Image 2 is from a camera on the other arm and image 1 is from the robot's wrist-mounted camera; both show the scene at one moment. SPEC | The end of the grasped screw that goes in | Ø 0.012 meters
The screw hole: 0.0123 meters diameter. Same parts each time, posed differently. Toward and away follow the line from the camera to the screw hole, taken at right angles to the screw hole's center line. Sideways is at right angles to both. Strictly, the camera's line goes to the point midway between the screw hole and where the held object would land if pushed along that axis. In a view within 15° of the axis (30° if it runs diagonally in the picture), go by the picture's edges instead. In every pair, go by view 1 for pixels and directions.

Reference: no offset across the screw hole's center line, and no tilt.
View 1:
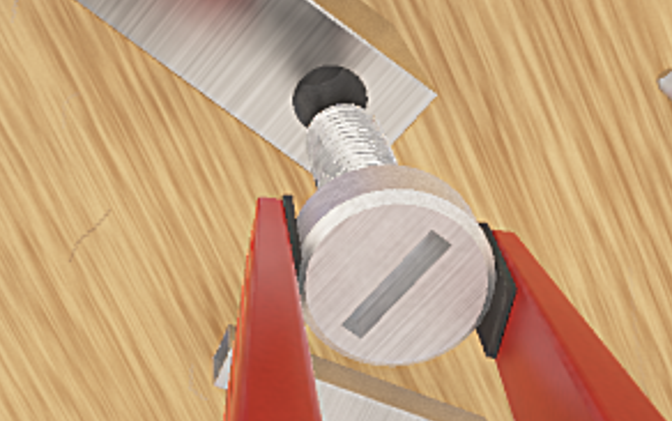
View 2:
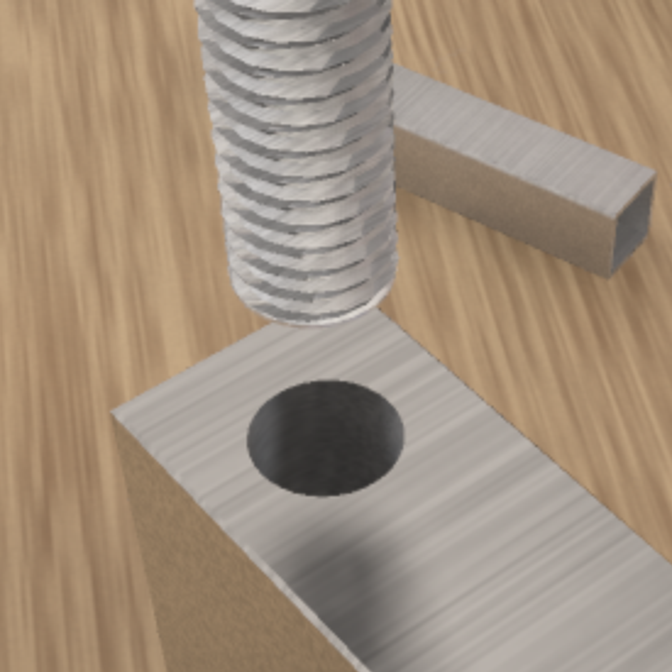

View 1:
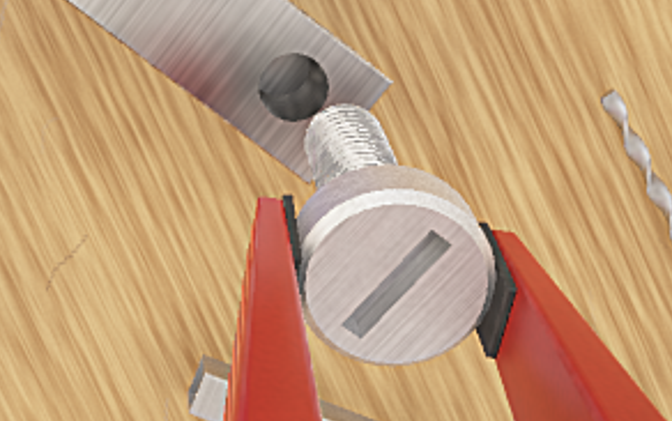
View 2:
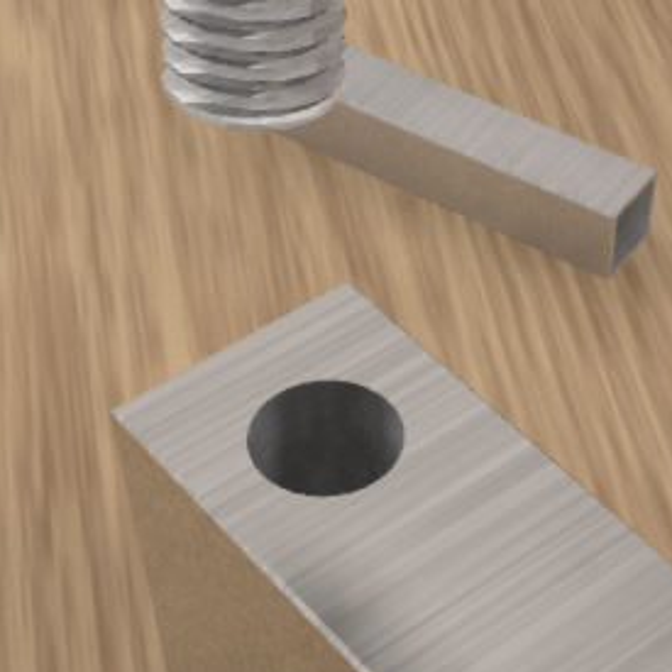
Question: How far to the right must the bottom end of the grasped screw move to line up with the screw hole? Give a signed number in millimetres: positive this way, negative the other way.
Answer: -4

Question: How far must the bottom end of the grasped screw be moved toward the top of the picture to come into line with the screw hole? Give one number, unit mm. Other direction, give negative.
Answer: 3

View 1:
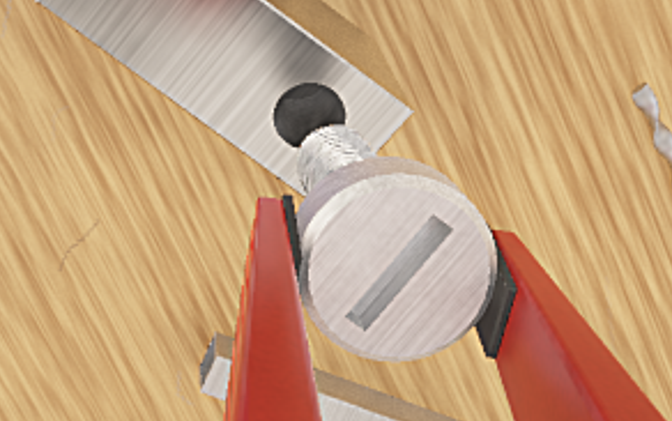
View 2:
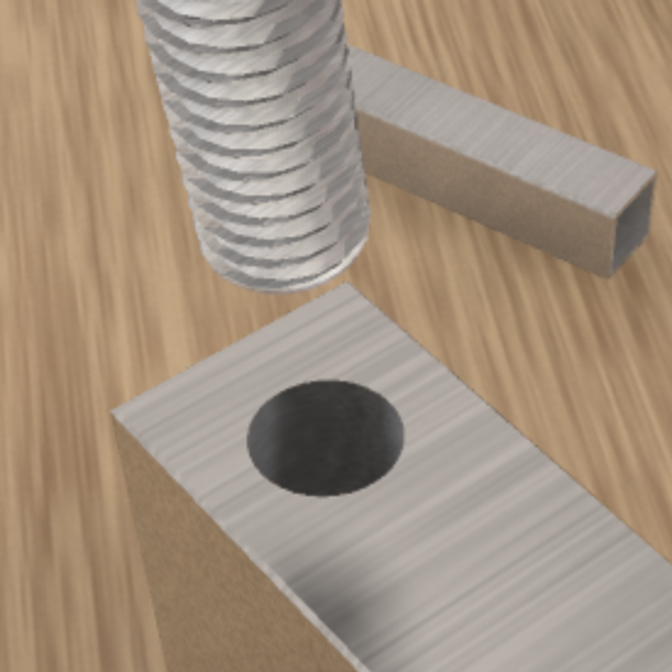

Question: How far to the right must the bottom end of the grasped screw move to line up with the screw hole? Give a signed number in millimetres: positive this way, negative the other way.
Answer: -2

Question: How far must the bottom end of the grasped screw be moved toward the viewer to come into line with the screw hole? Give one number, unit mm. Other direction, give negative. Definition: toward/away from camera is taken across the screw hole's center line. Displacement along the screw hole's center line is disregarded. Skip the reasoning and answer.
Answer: 0

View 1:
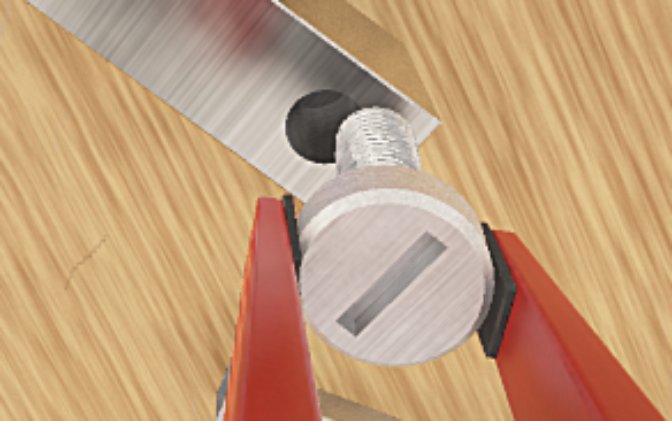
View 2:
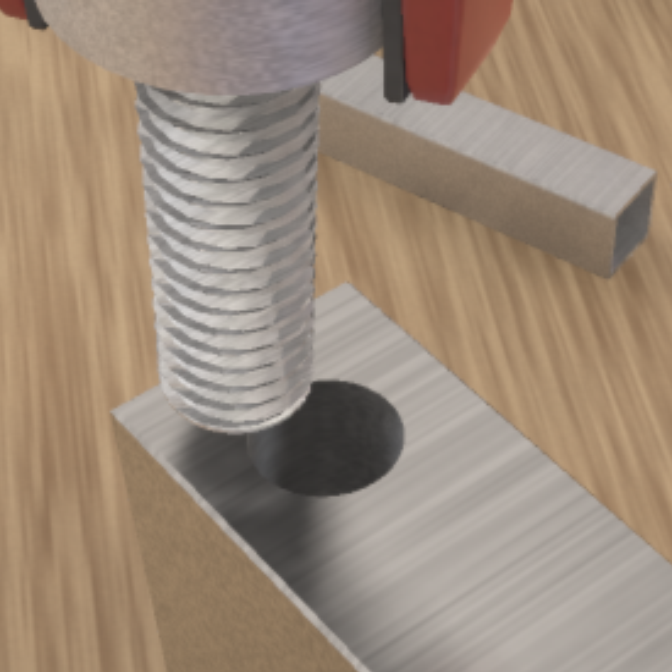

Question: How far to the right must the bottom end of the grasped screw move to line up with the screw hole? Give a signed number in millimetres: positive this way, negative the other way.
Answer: -7

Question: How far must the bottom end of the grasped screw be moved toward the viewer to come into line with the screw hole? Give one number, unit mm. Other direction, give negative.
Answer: 3
